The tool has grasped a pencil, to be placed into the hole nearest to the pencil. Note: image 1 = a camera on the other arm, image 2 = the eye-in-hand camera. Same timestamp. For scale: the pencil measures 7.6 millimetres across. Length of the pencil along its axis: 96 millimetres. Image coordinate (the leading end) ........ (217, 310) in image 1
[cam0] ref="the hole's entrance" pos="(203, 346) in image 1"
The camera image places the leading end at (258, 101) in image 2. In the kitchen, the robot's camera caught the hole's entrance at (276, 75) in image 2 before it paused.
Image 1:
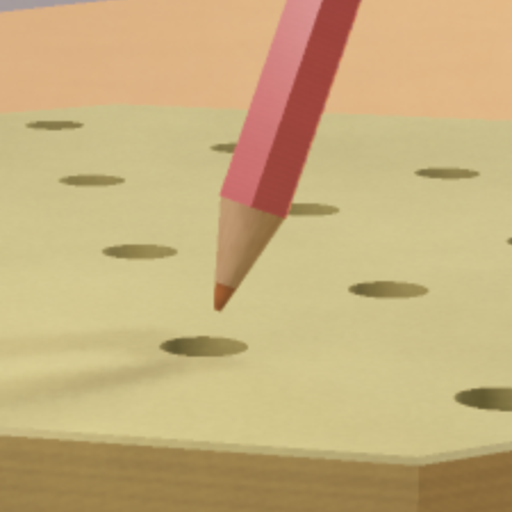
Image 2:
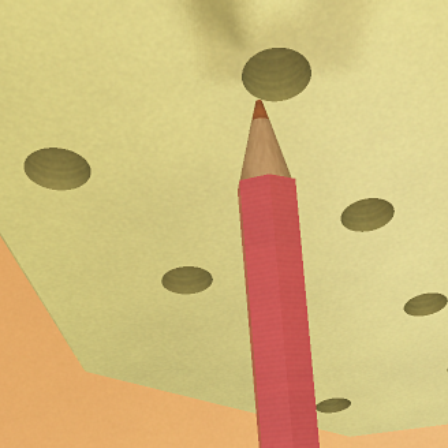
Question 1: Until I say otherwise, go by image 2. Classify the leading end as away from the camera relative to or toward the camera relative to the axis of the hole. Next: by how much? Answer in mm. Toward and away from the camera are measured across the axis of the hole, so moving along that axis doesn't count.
Toward, 0.2 mm

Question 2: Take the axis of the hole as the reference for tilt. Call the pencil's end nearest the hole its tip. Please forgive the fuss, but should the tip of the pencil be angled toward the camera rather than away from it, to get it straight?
No

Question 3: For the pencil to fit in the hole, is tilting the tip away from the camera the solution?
Yes

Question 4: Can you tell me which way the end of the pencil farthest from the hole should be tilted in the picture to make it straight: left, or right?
Right
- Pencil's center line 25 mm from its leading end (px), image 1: (302, 62)
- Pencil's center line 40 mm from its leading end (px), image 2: (287, 430)
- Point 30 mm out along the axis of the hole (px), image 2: (306, 279)
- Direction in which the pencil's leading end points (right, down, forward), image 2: [-0.09, -0.99, 0.09]
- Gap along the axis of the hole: 4.0 mm
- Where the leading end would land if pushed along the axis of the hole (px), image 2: (255, 76)
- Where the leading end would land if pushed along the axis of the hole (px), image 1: (216, 352)
